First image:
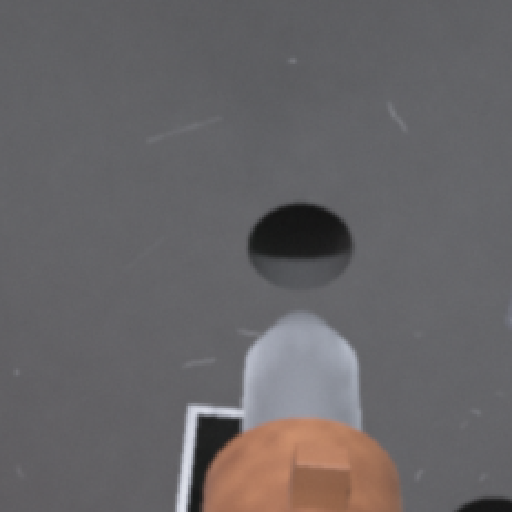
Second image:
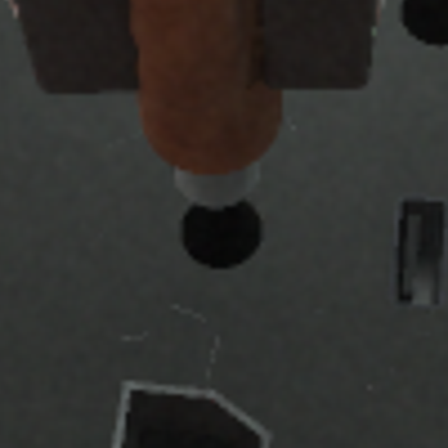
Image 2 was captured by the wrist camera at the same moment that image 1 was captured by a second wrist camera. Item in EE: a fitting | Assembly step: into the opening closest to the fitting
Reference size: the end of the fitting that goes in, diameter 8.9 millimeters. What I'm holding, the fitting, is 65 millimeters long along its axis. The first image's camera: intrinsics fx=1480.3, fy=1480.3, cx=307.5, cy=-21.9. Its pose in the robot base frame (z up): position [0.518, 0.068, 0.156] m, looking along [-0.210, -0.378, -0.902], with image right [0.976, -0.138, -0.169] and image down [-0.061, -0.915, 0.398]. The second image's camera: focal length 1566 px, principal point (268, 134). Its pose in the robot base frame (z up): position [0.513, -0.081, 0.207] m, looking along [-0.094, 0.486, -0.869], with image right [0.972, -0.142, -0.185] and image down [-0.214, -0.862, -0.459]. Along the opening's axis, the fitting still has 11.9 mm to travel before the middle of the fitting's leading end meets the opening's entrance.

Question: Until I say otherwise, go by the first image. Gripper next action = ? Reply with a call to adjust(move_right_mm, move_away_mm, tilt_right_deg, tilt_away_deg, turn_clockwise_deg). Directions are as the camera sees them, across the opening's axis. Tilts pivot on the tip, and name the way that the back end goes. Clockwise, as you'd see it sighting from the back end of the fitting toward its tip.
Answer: adjust(0.1, 0.0, 0, 0, 0)
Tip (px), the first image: (300, 333)
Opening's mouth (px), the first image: (300, 247)
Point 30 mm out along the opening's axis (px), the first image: (303, 499)
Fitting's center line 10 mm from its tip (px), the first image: (301, 419)
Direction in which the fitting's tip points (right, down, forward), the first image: [-0.01, -0.42, 0.91]
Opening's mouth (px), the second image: (221, 230)
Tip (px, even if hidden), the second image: (217, 186)
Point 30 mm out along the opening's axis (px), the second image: (211, 108)
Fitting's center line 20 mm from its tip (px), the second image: (210, 99)
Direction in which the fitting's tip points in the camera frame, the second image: [0.00, 0.45, 0.89]
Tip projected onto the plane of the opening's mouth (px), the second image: (221, 230)
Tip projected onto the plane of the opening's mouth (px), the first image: (299, 247)
